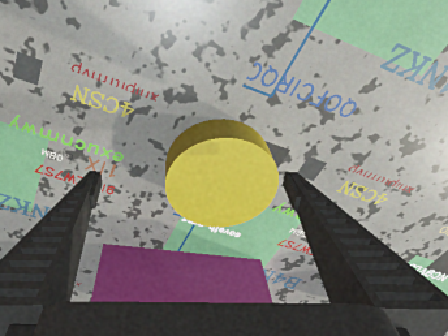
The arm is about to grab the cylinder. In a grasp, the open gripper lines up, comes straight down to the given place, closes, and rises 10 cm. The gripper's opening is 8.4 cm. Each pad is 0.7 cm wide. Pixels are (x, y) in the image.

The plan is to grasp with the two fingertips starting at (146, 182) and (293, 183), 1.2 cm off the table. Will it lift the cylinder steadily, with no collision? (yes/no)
yes
